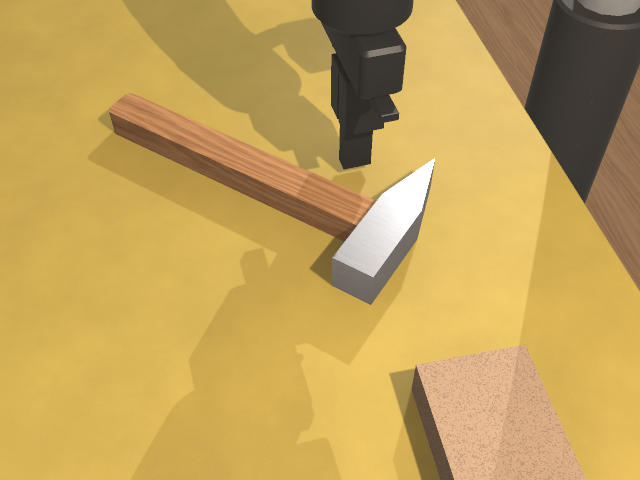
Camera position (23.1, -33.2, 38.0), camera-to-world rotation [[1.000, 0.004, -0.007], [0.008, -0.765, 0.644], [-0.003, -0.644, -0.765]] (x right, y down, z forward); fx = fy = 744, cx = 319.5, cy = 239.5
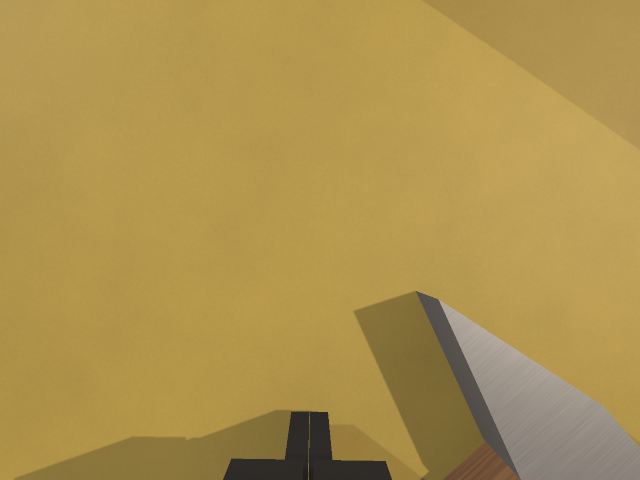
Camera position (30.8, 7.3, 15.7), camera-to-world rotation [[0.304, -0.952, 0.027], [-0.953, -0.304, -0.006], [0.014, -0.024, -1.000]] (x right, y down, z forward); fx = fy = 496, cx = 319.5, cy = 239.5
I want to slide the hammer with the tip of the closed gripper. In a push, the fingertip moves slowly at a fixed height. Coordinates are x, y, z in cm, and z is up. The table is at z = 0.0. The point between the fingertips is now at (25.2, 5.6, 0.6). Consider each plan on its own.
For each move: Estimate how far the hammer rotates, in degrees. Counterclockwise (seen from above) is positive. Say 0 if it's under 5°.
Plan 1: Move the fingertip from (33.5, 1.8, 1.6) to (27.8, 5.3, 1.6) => 28
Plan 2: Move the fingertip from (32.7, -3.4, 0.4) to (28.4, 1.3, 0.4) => 26
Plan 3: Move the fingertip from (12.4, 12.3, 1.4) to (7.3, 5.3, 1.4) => 19
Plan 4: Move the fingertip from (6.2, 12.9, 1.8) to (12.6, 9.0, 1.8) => 0
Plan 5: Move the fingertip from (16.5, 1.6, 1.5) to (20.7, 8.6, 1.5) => -36
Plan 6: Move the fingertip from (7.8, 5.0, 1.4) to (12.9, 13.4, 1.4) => -22
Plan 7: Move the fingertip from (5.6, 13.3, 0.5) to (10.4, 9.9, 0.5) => 0
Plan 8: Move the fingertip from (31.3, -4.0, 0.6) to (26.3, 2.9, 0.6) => 43
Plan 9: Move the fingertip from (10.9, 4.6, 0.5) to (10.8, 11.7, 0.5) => -14
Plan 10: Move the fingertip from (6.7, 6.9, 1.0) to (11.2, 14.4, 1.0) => -20
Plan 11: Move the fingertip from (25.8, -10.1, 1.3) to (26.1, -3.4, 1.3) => 0
